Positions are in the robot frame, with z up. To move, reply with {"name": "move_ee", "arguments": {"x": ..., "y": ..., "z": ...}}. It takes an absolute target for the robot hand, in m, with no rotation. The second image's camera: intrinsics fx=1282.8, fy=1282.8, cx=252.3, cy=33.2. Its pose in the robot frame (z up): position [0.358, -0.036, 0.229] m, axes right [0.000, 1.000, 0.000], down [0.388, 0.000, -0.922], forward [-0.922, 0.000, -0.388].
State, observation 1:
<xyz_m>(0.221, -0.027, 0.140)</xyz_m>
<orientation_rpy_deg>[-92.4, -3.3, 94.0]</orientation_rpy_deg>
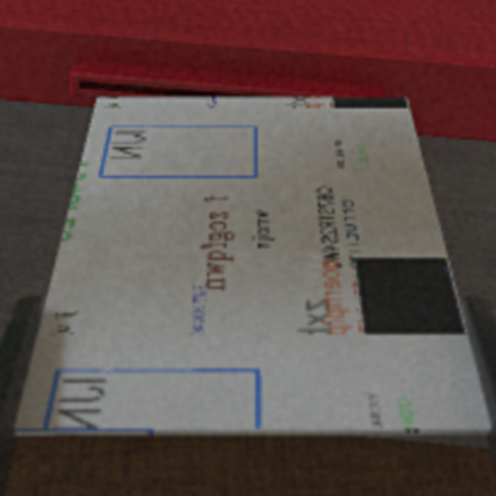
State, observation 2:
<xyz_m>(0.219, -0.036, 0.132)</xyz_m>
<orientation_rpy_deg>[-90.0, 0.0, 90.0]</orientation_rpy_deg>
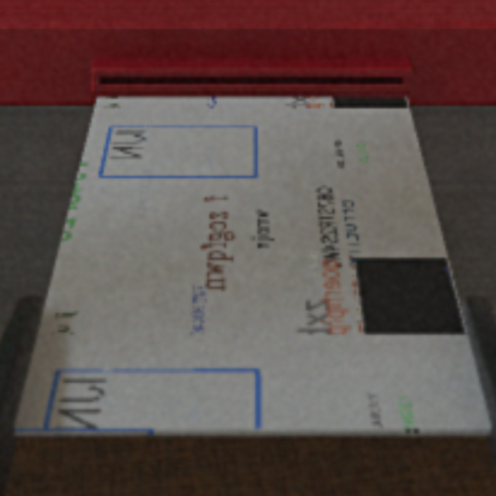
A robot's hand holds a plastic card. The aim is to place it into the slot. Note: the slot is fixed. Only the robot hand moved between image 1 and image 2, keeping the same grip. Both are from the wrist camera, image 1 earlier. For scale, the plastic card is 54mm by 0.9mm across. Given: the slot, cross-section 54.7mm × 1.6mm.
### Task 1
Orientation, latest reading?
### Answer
[-90.0, 0.0, 90.0]
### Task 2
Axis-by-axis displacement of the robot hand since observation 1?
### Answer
(-0.002, -0.009, -0.008)
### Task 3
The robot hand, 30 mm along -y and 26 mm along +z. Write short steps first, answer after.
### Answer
Now at (0.219, -0.036, 0.132)
Move by (0.000, -0.030, 0.026)
x: 0.219 + 0.000 = 0.219
y: -0.036 - 0.030 = -0.066
z: 0.132 + 0.026 = 0.158
Answer: {"name": "move_ee", "arguments": {"x": 0.219, "y": -0.066, "z": 0.158}}
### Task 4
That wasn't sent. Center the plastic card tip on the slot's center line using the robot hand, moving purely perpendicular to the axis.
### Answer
{"name": "move_ee", "arguments": {"x": 0.219, "y": -0.036, "z": 0.132}}
